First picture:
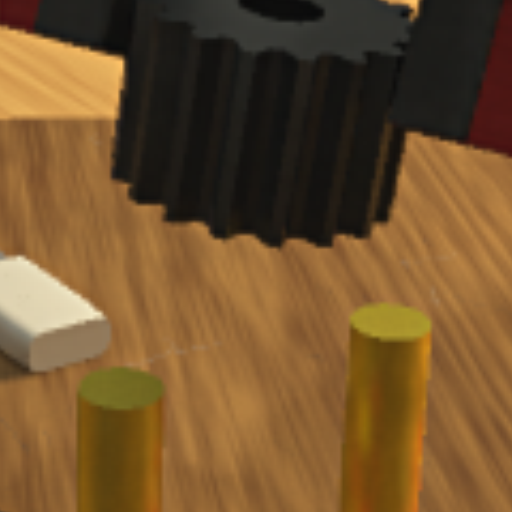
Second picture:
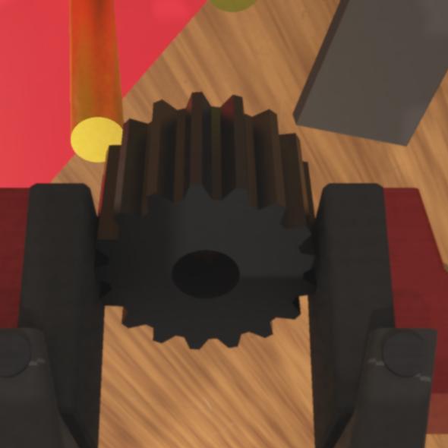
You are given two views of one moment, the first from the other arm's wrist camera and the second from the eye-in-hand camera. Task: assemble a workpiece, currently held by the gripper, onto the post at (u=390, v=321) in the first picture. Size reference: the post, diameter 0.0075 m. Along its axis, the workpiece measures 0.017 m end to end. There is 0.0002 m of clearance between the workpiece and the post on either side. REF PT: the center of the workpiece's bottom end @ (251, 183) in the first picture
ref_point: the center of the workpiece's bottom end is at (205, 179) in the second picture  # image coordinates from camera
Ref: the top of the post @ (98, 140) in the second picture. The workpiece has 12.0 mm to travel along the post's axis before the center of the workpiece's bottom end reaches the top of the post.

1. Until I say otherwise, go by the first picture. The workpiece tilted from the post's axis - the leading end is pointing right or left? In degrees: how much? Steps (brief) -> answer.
Leading end at (251, 183)
10 mm back along its center line: (268, 83)
If it were straight, that would be at (256, 81)
The difference has a component of 12.4 px right
At about 11.06 px/mm, that's 12.4 / 11.06 = 1.1 mm
Its back end leans asin(1.1 / 10) = 6° that way, so its leading end points left
So: 6 deg left
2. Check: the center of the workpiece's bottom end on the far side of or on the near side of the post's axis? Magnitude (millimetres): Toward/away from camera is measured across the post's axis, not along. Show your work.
The first picture: leading end at (251, 183), post at (390, 321)
The second picture: leading end at (205, 179), post at (98, 140)
Let g be the gap along the axis, d the offset away from the first picture's camera, and s the offset to the right in the first picture
s ≈ -13.5 mm
In the first picture it looks 11.5 mm out along the axis: 0.9 g + 0.44 d + 0.02 s = 11.5
In the second picture it looks 5.4 mm out along the axis: 0.58 g + 0.78 d + 0.23 s = 5.4
Solving: g = 12.2 mm, d = 1.9 mm
So: 1.9 mm to the far side
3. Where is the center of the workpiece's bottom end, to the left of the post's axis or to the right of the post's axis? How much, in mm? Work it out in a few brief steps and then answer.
Leading end at (251, 183), post at (390, 321)
Gap along the axis ≈ 12.0 mm
Pushed straight on, it lands at (246, 301)
Its miss has a component of 145.4 px left
Scale that way ≈ 10.78 px/mm
Offset = 145.4 / 10.78 = 13.5 mm
So: 13.5 mm left
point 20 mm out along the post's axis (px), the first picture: (405, 119)
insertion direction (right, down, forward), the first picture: [-0.02, 0.95, 0.32]
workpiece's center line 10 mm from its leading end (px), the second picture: (205, 231)
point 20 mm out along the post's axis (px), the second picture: (102, 235)
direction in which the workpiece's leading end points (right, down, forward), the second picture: [0.00, -0.71, 0.70]
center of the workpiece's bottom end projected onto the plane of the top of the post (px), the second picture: (196, 126)
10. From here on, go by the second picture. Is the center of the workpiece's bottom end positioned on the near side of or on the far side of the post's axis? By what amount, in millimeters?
0.6 mm to the near side
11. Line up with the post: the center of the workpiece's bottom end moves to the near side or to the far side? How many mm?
0.6 mm to the far side
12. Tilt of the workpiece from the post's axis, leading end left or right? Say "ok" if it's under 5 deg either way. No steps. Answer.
right
